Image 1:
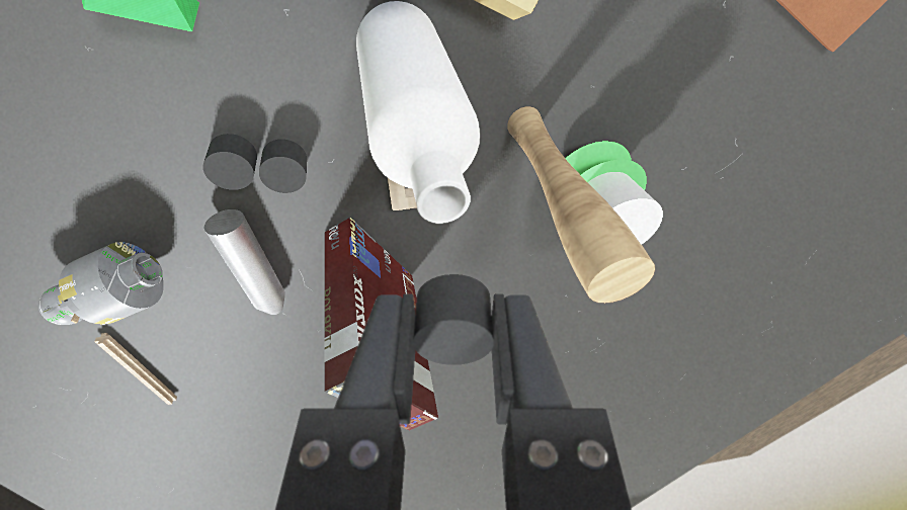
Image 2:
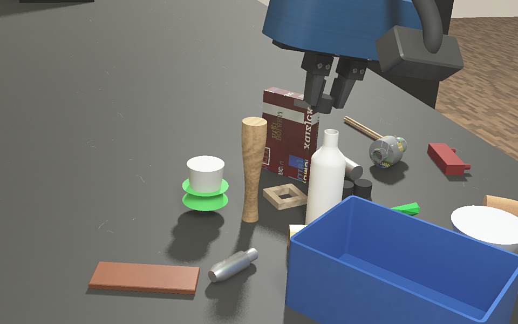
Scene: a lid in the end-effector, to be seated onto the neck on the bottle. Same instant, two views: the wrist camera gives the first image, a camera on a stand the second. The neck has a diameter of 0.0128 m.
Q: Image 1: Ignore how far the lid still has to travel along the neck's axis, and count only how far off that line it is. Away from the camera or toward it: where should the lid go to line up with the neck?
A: Toward it

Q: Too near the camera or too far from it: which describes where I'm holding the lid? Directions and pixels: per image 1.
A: Too far from it.

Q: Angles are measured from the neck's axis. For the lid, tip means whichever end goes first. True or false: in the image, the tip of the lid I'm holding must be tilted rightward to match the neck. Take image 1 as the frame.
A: False

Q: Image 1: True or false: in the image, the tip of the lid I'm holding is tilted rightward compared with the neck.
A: True

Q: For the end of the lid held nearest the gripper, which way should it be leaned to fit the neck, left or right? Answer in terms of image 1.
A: right

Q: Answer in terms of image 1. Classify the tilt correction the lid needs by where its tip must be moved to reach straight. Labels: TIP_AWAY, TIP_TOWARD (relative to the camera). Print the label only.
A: TIP_TOWARD
